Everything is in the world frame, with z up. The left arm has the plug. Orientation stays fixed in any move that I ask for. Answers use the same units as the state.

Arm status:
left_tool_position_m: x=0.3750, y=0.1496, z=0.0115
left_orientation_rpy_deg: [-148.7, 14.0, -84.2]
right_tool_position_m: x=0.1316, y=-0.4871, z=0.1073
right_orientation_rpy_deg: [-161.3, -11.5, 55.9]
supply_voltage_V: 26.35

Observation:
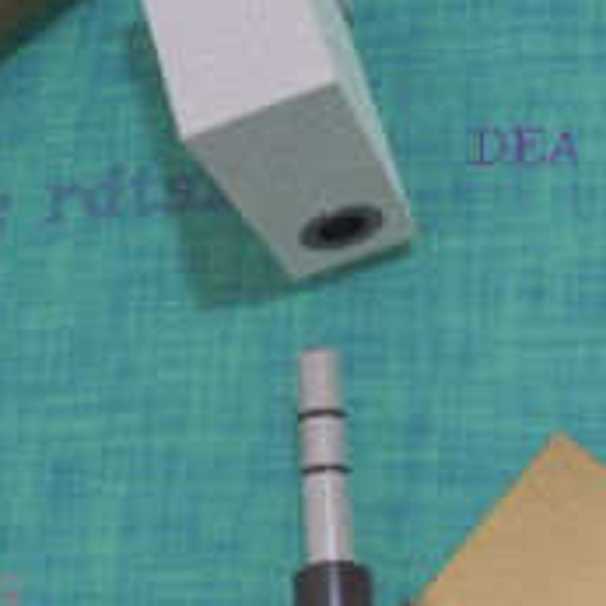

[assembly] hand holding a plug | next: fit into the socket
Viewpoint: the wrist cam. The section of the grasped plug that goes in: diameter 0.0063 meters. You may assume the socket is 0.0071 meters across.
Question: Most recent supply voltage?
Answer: 26.35 V
